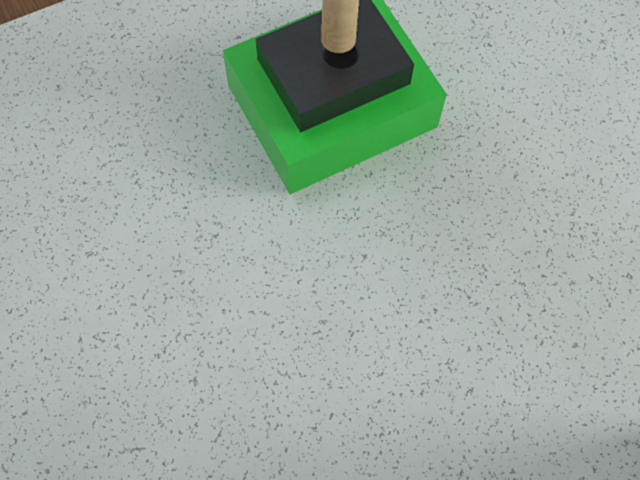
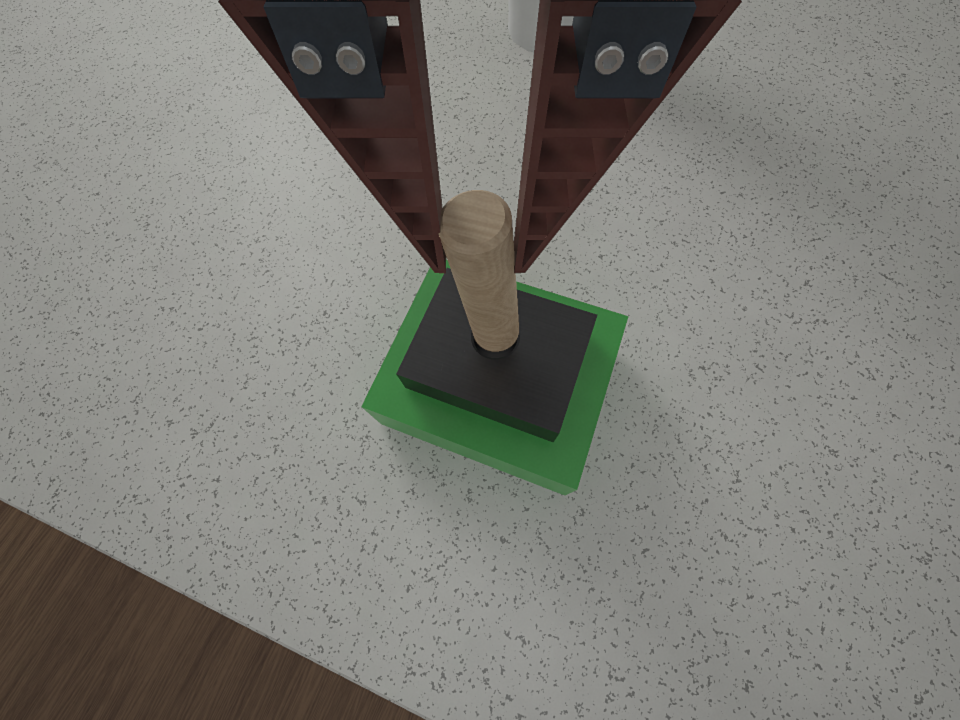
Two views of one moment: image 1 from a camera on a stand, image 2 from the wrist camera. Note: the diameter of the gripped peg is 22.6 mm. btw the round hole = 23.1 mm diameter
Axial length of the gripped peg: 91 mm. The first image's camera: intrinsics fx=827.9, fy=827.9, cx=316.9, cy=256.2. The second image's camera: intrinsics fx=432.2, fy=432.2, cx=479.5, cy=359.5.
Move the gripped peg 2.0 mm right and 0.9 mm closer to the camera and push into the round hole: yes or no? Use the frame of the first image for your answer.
No. Swing the gripped peg's top 5.2° closer to the camera, pivoting on its tip. Then make that move, and slide it straight in.
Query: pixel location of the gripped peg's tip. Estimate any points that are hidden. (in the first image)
(338, 41)
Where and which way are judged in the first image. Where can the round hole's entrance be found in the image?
(340, 53)
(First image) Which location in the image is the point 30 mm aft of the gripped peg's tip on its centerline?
(340, 8)
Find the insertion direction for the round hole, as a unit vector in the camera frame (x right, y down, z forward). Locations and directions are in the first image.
[-0.01, 0.38, 0.92]
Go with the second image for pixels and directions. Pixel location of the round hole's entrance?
(495, 336)
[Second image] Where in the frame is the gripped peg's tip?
(496, 331)
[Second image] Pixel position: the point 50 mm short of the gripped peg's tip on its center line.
(486, 283)
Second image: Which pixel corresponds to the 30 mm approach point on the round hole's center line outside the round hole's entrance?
(495, 309)
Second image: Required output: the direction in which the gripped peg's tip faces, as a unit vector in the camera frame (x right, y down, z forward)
[0.11, 0.30, 0.95]
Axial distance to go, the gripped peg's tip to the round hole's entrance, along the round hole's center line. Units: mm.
11.1 mm
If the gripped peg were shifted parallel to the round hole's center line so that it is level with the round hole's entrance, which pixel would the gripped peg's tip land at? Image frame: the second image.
(496, 340)
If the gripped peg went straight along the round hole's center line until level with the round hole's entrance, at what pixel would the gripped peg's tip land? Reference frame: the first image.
(337, 51)
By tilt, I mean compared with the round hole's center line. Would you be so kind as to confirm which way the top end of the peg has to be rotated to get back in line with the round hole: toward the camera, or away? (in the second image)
Away
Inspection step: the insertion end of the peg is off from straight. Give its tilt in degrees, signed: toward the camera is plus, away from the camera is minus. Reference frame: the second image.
-3.2°
